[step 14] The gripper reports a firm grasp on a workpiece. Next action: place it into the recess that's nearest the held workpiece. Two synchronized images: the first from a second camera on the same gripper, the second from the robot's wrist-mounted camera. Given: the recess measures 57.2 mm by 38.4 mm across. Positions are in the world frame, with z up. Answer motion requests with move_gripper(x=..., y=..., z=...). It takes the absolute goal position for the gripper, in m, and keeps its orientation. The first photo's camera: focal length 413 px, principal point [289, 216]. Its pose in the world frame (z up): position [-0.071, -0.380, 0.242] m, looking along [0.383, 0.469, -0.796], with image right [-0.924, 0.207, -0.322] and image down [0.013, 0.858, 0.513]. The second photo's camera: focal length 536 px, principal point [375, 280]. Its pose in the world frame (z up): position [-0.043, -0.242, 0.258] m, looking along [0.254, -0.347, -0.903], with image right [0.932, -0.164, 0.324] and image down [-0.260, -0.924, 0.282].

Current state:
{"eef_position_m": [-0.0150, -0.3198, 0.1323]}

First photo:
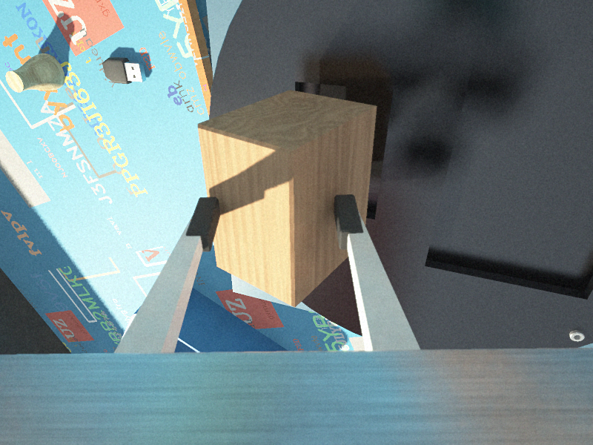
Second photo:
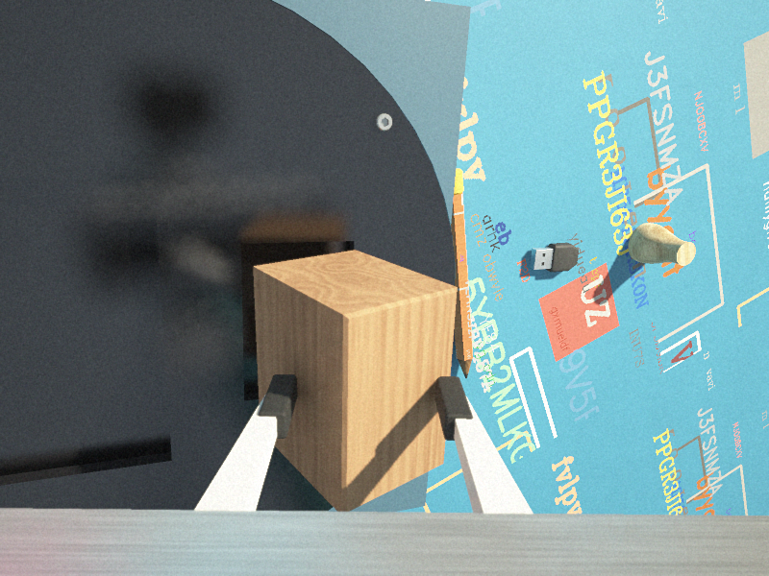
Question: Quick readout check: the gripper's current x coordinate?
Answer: -0.0150 m

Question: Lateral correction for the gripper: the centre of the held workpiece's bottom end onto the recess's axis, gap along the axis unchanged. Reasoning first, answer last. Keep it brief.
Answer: Now at [-0.0150, -0.3198, 0.1323]
Move by [0.0001, 0.0006, 0.0000]
x: -0.0150 + 0.0001 = -0.0149
y: -0.3198 + 0.0006 = -0.3192
z: 0.1323 + 0.0000 = 0.1323
Final answer: move_gripper(x=-0.0149, y=-0.3192, z=0.1323)
